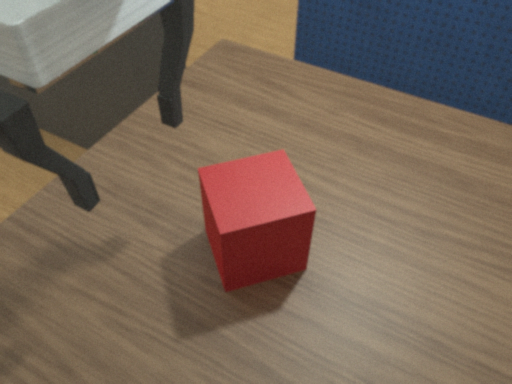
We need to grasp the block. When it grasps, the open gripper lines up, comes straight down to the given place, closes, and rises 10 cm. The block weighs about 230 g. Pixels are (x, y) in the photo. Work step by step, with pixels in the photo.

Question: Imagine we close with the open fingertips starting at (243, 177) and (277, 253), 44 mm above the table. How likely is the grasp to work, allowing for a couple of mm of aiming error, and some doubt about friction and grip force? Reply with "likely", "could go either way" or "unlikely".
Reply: Way in: clear.
The fingers overlap it by 25 mm from their tips.
Width at the pads: 58 mm
Once gripped, the pads press on it head-on.
Weight: about 230 g
Center of mass: (254, 220), 3 mm horizontally from the middle of where it's gripped
The pads can hold that.
Answer: likely
